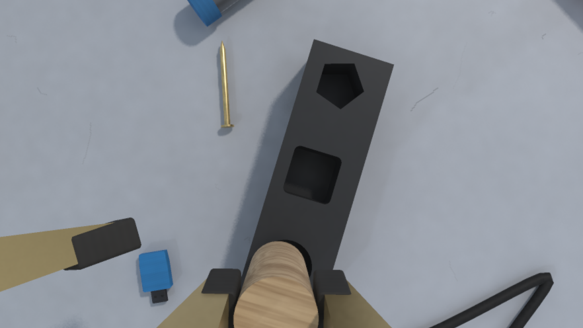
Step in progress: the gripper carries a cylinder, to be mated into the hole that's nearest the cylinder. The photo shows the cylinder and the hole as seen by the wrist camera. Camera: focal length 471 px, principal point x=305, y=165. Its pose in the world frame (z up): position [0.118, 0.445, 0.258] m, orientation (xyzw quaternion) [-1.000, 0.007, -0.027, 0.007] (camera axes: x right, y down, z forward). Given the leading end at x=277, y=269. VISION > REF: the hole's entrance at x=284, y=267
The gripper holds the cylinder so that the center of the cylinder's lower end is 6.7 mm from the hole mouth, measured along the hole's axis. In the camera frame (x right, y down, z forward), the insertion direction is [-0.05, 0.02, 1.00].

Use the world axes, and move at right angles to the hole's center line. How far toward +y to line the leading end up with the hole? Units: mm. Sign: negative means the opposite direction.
-0.5
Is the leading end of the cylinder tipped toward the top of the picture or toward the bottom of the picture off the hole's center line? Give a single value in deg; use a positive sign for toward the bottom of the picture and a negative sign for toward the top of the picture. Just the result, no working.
0.0
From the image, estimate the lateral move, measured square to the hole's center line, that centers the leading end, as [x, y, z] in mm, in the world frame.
[3.2, -0.5, 0.0]
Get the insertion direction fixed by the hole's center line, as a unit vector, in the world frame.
[0.00, 0.00, -1.00]
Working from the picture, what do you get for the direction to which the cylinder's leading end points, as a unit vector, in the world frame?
[0.00, 0.00, -1.00]
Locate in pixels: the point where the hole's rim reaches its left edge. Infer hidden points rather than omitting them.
x=257, y=267
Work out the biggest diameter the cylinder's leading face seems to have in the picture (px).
56
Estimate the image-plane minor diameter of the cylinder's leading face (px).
55
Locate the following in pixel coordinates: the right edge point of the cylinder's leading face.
x=305, y=268
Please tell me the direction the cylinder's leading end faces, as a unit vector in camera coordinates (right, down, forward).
[-0.05, 0.02, 1.00]
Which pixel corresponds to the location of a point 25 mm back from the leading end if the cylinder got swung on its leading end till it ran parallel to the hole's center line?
x=277, y=282
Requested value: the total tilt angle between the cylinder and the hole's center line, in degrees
0.1
